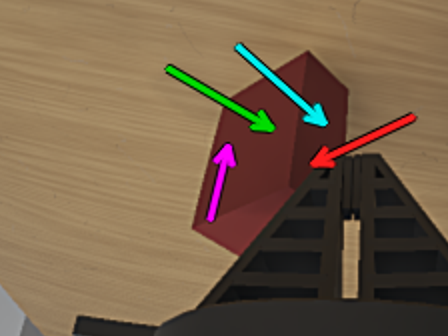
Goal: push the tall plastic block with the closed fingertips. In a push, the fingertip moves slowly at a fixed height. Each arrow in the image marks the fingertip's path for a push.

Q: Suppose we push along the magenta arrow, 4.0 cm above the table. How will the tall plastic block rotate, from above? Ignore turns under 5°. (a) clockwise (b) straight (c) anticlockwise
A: a
